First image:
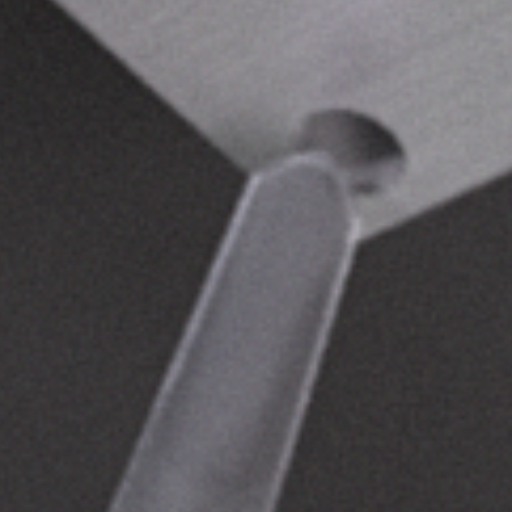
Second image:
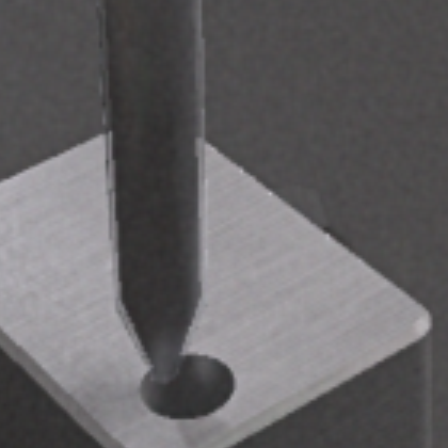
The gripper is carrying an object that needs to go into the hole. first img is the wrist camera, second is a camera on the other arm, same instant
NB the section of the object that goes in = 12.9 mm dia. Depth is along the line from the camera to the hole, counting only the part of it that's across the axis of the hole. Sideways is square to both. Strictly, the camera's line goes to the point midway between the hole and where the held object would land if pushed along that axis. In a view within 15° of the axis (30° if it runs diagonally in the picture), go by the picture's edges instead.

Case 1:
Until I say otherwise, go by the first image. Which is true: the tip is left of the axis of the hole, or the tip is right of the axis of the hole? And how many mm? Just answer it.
3 mm left
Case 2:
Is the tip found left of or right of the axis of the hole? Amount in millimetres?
3 mm left
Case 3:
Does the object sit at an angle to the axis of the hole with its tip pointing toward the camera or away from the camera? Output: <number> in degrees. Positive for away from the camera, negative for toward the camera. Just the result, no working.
14
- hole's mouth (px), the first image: [350, 153]
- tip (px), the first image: [320, 162]
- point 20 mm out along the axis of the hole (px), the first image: [313, 275]
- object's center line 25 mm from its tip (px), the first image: [279, 277]
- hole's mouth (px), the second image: [187, 386]
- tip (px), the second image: [163, 377]
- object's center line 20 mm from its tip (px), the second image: [158, 244]
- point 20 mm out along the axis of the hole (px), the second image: [172, 274]
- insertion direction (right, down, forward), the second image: [0.05, 0.68, 0.73]
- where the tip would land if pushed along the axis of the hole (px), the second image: [165, 387]
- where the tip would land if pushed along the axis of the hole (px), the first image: [324, 150]
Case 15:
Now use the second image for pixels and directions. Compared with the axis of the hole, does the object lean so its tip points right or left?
left
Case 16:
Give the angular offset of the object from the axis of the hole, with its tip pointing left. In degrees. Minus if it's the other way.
5
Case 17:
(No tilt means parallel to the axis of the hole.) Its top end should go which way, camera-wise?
Toward the camera.
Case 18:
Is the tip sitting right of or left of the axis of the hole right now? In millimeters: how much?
3 mm left
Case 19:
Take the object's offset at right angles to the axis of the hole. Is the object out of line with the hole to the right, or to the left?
left
